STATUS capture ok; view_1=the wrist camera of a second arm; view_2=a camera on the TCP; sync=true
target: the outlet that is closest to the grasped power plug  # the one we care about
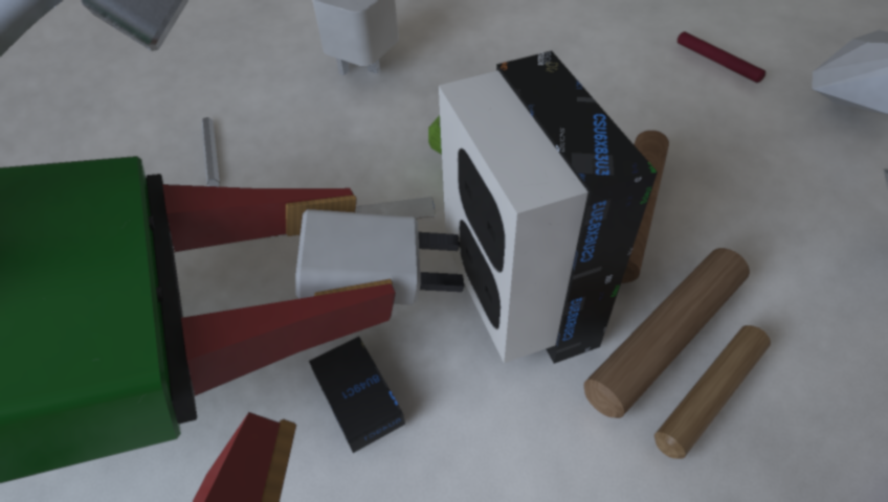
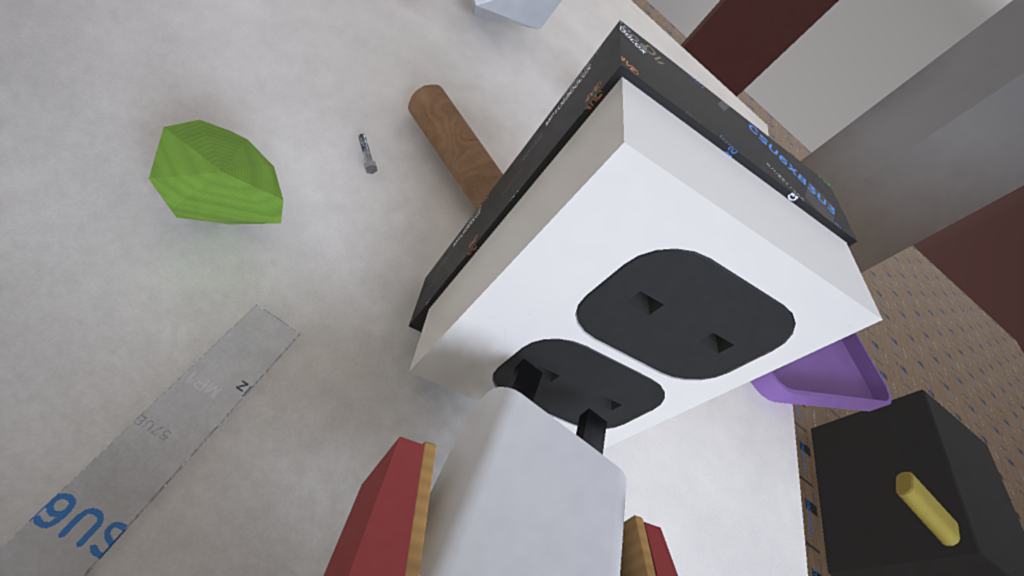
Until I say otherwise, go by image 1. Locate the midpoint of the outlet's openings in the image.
[478, 274]

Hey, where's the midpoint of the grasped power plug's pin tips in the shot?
[460, 262]

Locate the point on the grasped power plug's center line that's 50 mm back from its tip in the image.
[339, 255]

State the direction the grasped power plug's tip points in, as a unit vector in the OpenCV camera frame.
[0.98, 0.06, 0.17]

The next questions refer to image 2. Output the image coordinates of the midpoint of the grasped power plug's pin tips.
[561, 393]

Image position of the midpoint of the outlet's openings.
[576, 389]

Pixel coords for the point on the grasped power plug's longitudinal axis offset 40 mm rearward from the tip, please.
[527, 522]

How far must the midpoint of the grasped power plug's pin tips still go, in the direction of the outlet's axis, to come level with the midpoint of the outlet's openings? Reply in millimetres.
5.2 mm

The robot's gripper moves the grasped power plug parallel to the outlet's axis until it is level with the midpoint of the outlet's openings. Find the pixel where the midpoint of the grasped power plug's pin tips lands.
[563, 376]

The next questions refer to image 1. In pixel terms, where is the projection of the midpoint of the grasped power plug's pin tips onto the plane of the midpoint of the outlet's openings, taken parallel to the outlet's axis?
[472, 258]

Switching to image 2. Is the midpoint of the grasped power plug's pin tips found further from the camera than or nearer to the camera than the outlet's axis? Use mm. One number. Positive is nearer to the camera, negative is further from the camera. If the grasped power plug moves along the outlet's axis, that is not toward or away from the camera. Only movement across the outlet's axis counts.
6.0

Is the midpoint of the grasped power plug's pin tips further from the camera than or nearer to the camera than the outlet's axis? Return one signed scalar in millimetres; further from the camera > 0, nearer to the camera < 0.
-6.0

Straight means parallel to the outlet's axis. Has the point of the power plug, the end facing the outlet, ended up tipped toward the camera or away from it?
Away from it

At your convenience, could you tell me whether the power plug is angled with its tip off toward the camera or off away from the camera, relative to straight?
Away
